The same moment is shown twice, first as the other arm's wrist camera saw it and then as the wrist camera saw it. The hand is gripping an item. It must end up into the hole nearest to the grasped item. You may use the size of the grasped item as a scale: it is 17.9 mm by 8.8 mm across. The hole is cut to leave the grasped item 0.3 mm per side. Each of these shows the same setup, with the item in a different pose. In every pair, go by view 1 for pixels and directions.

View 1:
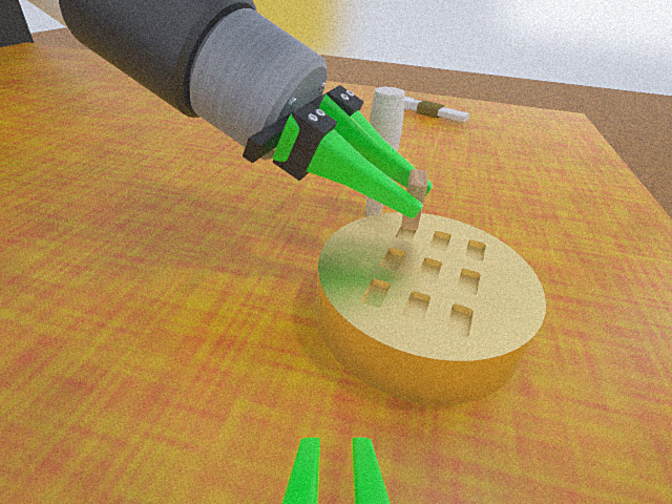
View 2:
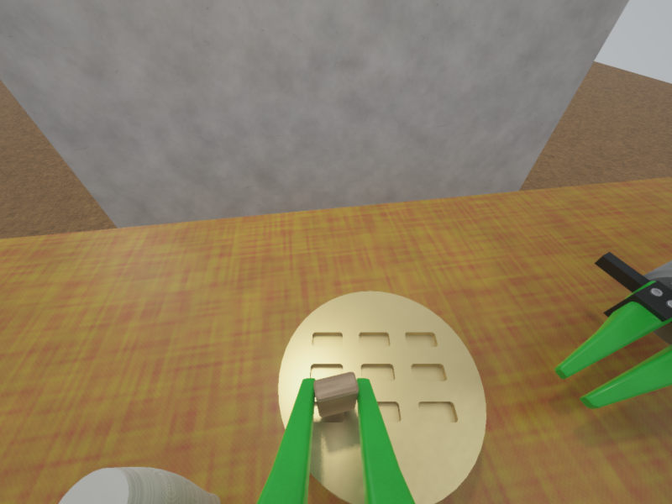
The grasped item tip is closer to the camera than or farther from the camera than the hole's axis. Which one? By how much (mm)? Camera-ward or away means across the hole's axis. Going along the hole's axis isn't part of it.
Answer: 5.3 mm closer

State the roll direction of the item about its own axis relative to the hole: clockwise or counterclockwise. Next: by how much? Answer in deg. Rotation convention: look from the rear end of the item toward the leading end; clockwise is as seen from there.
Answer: 13° counterclockwise

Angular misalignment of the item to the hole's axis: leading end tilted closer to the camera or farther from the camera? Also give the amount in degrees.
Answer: 0°

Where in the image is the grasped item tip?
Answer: (409, 221)

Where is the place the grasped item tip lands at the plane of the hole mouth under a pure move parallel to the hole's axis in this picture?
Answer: (406, 236)

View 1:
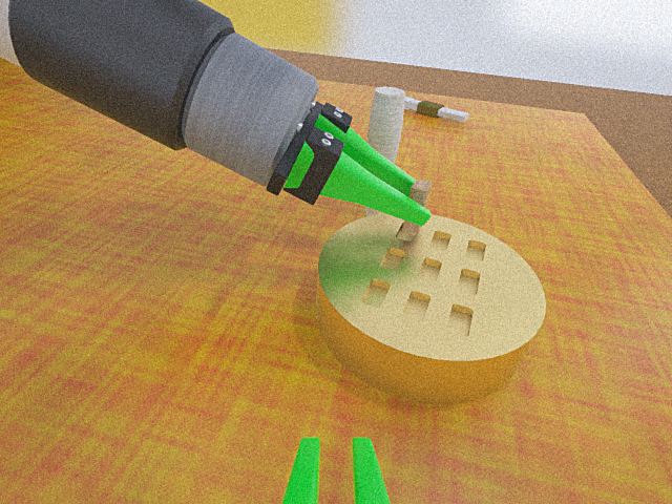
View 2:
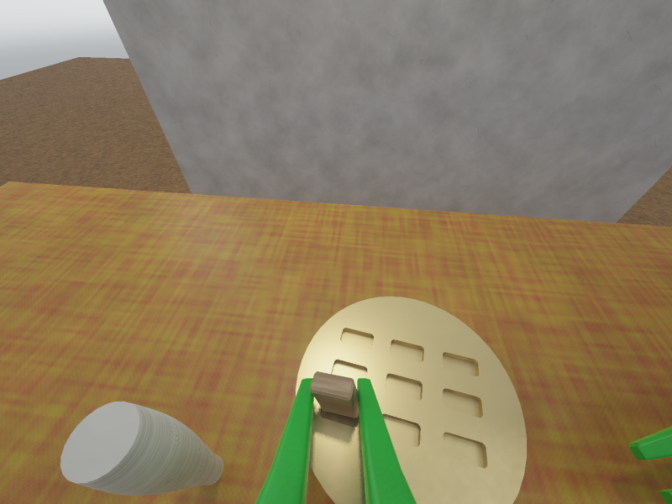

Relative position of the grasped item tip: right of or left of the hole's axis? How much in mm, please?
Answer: 2.4 mm right

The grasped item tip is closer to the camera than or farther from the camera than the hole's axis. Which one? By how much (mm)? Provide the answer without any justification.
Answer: 0.2 mm closer

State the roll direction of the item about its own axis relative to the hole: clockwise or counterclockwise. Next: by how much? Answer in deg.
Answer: 1° counterclockwise

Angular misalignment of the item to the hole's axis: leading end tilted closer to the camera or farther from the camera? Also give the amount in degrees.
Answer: 10° closer

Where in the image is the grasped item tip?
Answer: (411, 229)

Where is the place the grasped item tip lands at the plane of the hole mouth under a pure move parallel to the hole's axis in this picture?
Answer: (411, 232)
